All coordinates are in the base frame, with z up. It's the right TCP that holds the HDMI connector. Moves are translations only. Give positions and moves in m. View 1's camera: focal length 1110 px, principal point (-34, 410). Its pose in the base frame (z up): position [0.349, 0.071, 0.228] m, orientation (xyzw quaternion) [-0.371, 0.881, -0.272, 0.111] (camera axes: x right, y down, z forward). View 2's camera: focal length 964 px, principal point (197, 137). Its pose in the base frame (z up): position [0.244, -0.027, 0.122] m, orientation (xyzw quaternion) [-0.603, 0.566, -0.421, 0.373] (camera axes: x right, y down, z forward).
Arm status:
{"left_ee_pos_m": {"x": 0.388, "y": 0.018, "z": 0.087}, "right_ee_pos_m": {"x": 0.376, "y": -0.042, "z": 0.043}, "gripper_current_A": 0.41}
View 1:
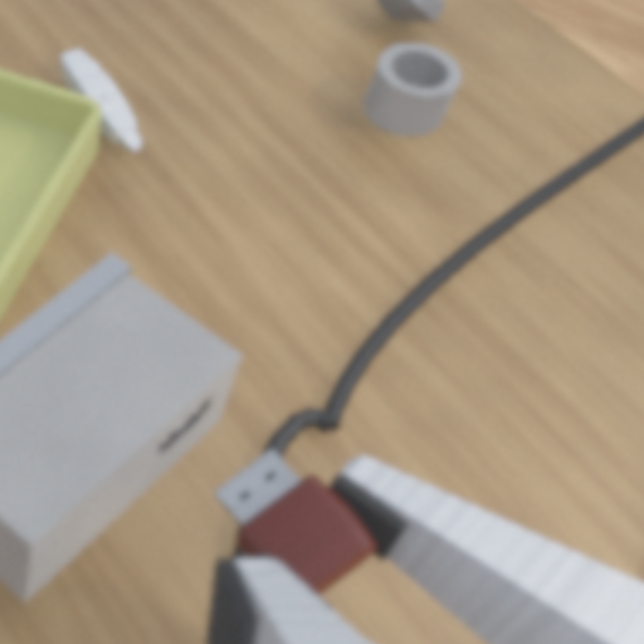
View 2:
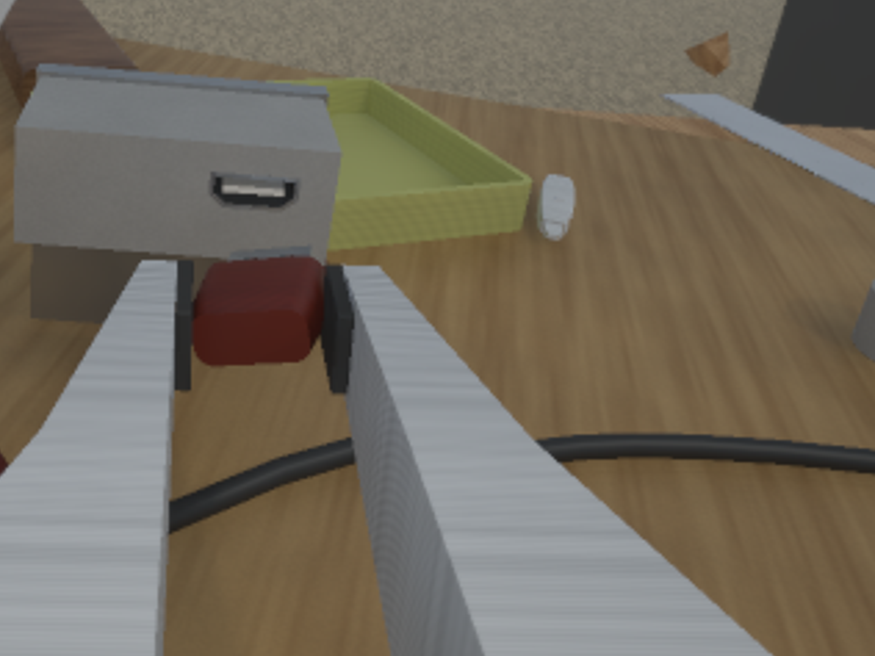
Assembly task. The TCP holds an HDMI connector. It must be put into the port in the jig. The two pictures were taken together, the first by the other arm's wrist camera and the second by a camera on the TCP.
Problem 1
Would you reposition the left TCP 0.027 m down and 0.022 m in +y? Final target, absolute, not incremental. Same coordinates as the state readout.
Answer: {"x": 0.388, "y": 0.040, "z": 0.060}
